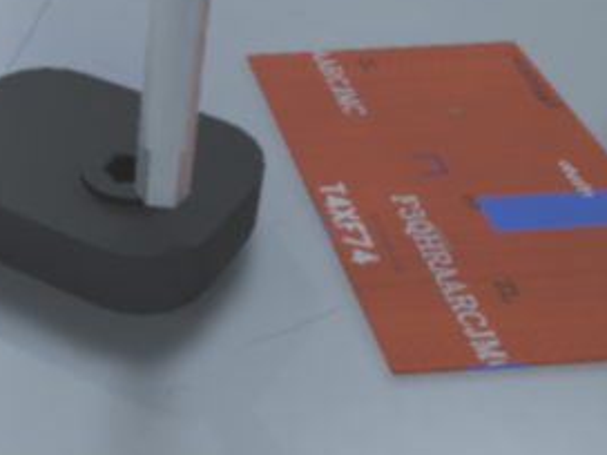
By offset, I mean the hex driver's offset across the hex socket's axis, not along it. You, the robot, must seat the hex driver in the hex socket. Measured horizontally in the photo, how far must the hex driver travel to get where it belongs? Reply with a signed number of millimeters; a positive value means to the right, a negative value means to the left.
-4.9 mm

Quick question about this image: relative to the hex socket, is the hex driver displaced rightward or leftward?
It's displaced rightward.

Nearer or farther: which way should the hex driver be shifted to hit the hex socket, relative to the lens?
Farther

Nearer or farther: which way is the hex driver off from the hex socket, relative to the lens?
Nearer

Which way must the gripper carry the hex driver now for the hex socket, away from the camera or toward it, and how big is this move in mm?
Away from the camera, 10.4 mm.
